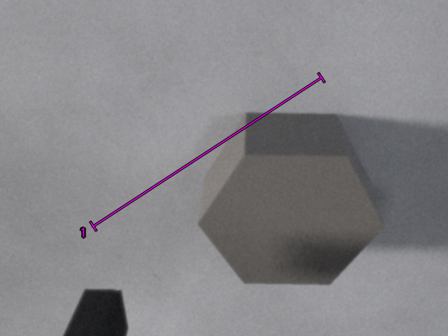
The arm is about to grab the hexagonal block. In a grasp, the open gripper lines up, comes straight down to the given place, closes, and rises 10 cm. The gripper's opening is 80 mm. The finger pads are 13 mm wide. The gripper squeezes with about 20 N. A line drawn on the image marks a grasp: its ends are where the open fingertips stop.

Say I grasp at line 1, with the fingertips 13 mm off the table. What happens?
A finger catches its edge, and pushes it aside.
